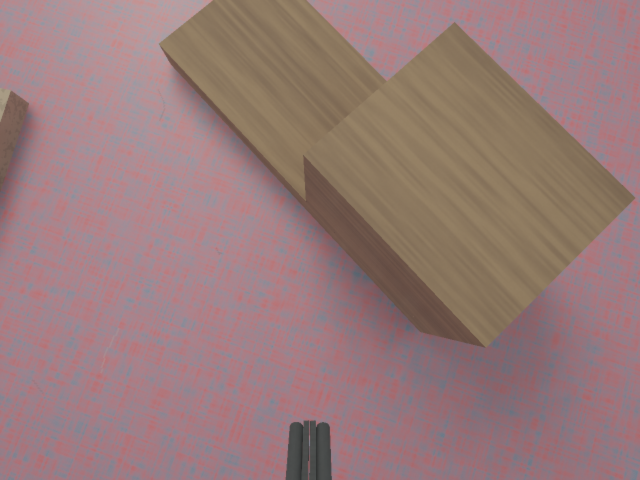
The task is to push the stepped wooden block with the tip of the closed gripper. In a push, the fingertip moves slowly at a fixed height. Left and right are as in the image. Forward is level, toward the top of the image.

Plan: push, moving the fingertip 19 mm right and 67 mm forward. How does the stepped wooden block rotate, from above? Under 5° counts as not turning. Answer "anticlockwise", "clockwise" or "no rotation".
no rotation

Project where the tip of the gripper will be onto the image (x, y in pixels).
(373, 204)

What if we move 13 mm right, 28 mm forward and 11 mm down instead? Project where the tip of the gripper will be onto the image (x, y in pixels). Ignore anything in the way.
(351, 330)

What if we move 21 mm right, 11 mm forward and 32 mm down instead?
(369, 374)

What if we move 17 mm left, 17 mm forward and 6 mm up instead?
(246, 374)
